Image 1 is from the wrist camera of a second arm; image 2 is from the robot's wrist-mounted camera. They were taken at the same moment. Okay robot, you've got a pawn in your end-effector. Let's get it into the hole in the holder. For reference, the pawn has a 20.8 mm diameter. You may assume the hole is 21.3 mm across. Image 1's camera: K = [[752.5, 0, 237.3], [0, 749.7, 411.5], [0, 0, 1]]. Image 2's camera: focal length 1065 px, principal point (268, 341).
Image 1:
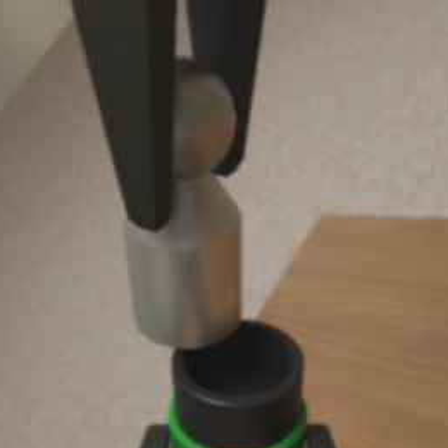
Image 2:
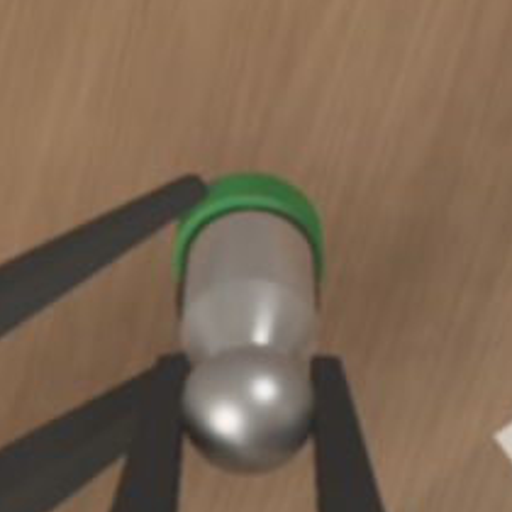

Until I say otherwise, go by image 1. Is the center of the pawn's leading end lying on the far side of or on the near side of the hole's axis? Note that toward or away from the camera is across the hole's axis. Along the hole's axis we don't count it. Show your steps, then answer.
Image 1: leading end at (188, 316), hole at (237, 358)
Image 2: leading end at (250, 264), hole at (247, 304)
Let g be the gap along the axis, d the offset away from image 1's camera, and s the offset to the right in image 1
s ≈ -9.3 mm
In image 1 it looks 8.2 mm out along the axis: 0.76 g + 0.65 d + 0.03 s = 8.2
In image 2 it looks -6.7 mm out along the axis: 0.54 g - 0.47 d + 0.7 s = -6.7
Solving: g = 5.5 mm, d = 6.7 mm
Answer: far side
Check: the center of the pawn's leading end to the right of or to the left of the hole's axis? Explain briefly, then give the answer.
Leading end at (188, 316), hole at (237, 358)
Gap along the axis ≈ 5.4 mm
Pushed straight in, it lands at (189, 337)
Its miss has a component of 47.8 px left
Scale that way ≈ 5.11 px/mm
Offset = 47.8 / 5.11 = 9.4 mm
Answer: left
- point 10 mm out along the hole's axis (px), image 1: (237, 317)
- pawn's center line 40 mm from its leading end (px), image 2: (248, 414)
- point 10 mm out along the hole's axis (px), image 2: (247, 336)
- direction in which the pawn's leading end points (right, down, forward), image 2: [-0.01, -0.57, 0.82]
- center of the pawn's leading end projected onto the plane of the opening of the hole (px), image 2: (250, 248)
